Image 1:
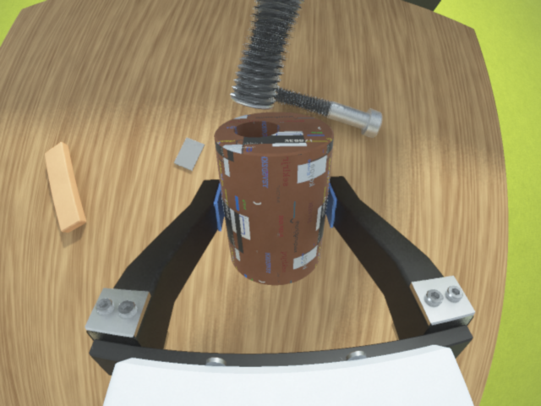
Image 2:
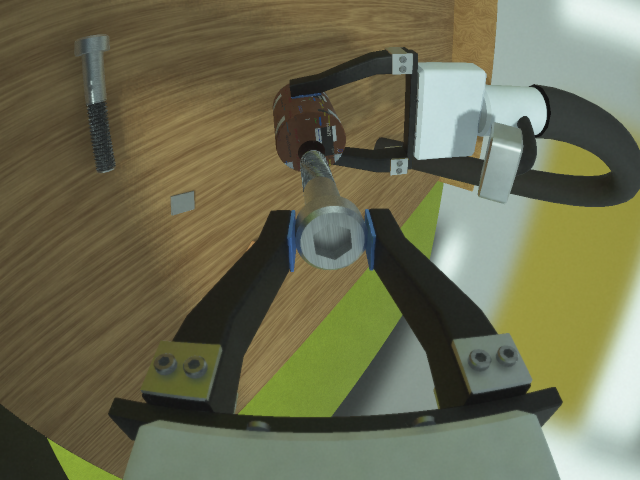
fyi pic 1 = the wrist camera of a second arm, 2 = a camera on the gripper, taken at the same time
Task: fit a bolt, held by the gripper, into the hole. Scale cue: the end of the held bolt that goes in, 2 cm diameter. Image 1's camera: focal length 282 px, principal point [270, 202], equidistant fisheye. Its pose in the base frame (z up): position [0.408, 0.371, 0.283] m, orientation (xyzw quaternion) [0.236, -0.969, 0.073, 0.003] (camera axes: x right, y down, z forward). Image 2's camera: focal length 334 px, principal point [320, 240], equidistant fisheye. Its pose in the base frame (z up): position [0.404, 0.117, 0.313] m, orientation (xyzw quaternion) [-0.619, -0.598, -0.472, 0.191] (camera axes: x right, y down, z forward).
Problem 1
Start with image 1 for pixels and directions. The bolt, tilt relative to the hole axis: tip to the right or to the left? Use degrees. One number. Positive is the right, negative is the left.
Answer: -16.0
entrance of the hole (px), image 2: [311, 152]
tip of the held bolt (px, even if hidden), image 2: [313, 162]
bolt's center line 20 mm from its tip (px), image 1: [263, 58]
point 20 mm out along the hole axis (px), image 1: [255, 85]
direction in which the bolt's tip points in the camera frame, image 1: [-0.26, 0.81, 0.53]
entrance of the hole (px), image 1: [256, 128]
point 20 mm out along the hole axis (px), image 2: [315, 166]
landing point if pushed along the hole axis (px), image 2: [311, 154]
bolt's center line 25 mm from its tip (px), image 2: [315, 172]
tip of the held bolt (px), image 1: [251, 102]
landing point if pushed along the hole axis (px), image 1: [253, 128]
